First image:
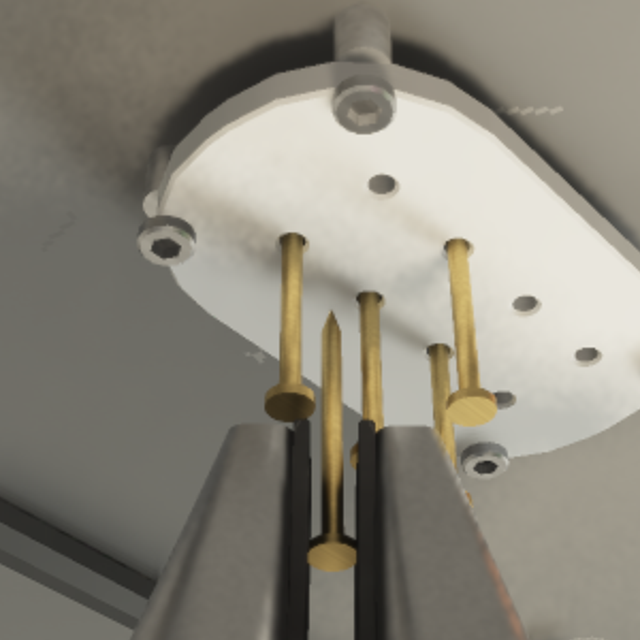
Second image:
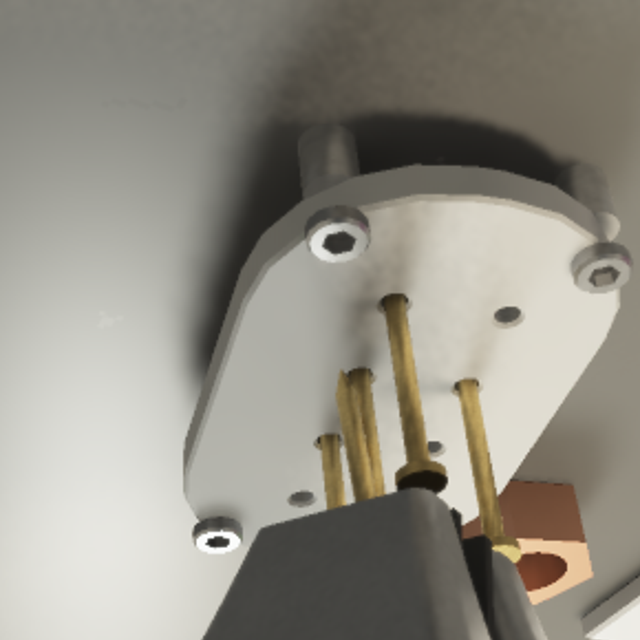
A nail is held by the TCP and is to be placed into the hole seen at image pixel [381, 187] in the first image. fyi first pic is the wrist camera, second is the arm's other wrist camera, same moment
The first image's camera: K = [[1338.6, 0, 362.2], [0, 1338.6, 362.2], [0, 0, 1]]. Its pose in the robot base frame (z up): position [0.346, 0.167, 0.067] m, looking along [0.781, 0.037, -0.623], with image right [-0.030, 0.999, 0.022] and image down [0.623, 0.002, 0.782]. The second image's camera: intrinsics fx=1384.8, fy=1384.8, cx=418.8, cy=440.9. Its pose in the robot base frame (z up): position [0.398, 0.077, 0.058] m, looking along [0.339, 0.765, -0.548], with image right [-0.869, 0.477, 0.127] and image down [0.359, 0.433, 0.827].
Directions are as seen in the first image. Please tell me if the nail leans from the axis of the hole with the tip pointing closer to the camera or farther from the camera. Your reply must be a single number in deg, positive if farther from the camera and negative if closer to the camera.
+3.5
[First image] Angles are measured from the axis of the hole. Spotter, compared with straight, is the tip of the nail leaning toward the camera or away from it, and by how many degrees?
Away from the camera, 3.5°
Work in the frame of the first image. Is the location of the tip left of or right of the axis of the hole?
Left
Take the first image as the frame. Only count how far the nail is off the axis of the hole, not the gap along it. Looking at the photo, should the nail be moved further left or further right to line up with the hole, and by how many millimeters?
Further right, 5.0 mm
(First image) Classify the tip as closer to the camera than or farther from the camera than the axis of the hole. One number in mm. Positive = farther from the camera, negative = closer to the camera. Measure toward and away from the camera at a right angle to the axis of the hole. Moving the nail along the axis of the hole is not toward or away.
+15.2
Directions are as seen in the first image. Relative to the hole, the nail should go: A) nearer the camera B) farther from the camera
A
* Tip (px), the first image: [331, 311]
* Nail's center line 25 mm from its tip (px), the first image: [332, 522]
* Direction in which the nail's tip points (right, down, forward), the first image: [-0.02, -0.74, 0.67]
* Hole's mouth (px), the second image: [508, 317]
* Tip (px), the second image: [341, 370]
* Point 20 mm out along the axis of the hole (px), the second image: [547, 503]
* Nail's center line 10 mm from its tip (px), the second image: [357, 458]
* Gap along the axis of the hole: 1.3 mm
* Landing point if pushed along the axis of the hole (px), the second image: [339, 358]
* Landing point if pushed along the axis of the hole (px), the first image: [331, 301]
